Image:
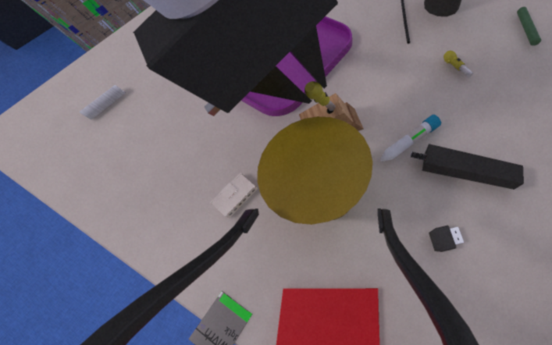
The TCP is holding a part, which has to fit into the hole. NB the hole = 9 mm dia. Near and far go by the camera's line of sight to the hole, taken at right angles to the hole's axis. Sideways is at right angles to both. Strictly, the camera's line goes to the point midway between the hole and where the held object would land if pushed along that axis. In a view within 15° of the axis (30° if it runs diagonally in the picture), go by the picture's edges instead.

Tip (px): [332, 107]
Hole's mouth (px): [330, 109]
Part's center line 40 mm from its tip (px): [313, 90]
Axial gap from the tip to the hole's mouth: 0 mm
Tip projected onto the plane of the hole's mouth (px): [332, 107]
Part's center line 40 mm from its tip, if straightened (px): [312, 88]

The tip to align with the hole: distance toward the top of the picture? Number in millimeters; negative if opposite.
-3

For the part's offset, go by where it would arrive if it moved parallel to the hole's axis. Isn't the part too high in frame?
Yes

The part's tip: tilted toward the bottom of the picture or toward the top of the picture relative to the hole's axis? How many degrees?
Up, 1°

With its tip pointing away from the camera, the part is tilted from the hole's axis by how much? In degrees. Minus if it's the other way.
2
